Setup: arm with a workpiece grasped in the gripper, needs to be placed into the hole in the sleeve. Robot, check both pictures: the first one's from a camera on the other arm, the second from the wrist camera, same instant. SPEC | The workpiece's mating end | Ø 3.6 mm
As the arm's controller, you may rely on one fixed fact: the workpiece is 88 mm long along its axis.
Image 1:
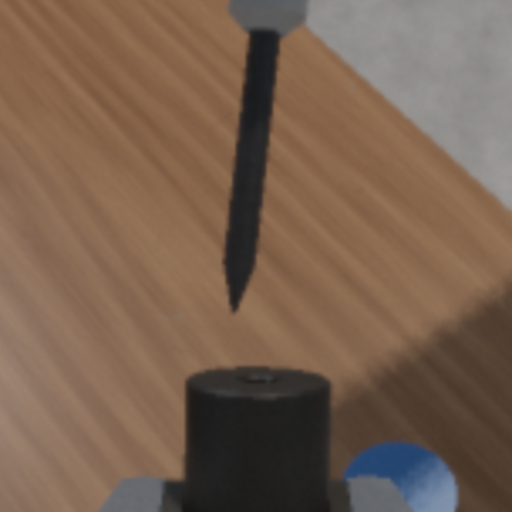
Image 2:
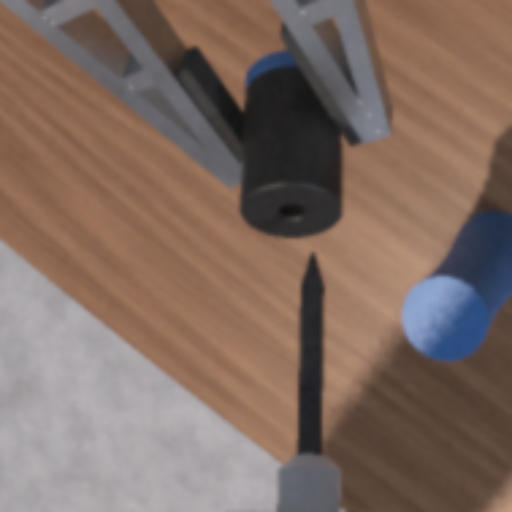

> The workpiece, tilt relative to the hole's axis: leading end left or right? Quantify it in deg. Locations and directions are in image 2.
right, 1 deg

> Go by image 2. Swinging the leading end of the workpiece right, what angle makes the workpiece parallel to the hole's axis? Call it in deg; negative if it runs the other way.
-1

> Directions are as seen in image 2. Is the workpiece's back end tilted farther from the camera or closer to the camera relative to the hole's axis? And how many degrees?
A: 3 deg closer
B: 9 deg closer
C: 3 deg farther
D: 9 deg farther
D

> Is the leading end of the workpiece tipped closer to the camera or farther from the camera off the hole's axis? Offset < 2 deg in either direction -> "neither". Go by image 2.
closer
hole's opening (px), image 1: [258, 379]
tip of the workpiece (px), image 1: [233, 313]
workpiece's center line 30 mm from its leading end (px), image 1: [263, 46]
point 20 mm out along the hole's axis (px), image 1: [261, 196]
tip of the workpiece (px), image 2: [313, 252]
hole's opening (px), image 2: [291, 213]
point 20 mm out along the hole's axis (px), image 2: [290, 328]
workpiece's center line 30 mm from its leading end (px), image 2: [309, 446]
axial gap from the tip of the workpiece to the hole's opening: 7.0 mm
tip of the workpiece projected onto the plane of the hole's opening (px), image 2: [313, 213]
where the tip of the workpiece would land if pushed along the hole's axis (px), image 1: [232, 375]
